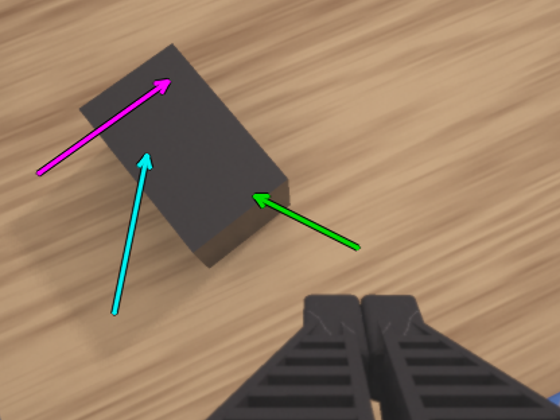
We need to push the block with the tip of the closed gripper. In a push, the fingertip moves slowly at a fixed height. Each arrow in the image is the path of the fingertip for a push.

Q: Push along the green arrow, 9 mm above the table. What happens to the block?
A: It slides along with almost no turn.
